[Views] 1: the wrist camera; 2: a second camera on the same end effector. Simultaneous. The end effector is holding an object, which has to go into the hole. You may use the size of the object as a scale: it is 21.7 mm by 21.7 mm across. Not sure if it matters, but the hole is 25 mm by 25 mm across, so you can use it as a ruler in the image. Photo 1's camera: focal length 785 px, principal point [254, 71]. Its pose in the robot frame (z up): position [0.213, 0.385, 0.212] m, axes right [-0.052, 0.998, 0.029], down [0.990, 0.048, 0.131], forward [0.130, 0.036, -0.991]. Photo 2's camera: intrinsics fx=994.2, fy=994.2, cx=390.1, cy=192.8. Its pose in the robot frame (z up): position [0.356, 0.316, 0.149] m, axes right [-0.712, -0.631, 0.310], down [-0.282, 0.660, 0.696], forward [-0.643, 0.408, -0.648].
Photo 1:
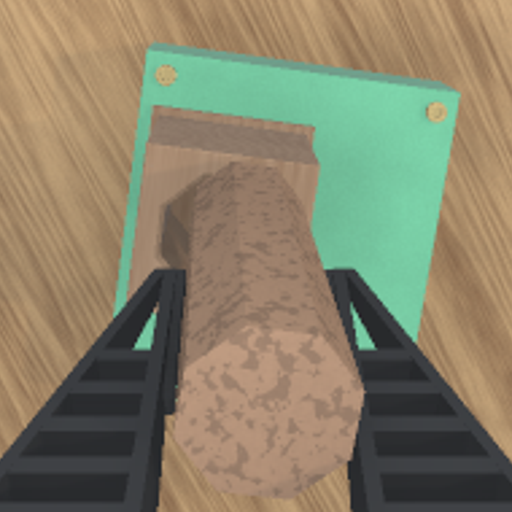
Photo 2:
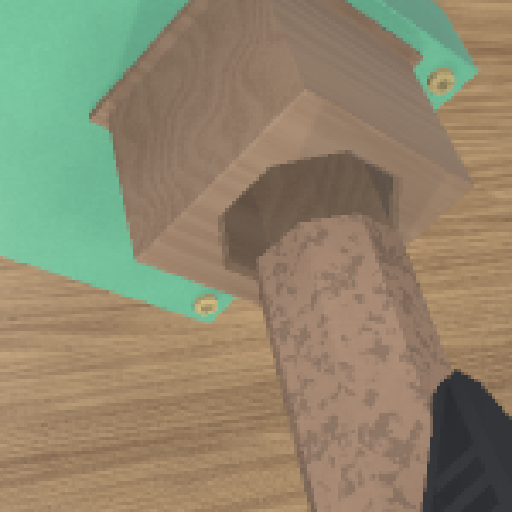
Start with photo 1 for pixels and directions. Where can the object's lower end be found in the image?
[245, 214]

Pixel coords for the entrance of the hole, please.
[221, 239]

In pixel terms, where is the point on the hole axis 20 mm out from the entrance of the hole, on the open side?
[220, 276]

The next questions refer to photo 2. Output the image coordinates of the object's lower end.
[329, 266]

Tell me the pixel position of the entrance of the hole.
[312, 223]

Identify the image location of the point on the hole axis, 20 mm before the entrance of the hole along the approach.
[351, 331]

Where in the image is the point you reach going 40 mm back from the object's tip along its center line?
[402, 507]

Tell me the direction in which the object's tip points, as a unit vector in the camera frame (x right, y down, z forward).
[-0.27, -0.70, 0.66]

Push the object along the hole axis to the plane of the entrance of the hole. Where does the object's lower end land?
[325, 254]

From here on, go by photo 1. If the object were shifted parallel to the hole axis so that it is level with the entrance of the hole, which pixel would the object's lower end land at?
[245, 211]

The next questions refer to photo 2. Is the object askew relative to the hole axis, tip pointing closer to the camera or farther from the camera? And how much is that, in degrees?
farther, 1°

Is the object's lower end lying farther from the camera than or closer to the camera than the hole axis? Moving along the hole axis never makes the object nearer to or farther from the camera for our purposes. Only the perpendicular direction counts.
farther

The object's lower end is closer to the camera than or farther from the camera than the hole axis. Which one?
farther

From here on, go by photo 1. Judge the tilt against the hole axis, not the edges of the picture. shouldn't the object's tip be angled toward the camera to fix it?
no

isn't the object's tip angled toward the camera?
yes

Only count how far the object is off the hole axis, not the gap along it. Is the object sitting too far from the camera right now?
No
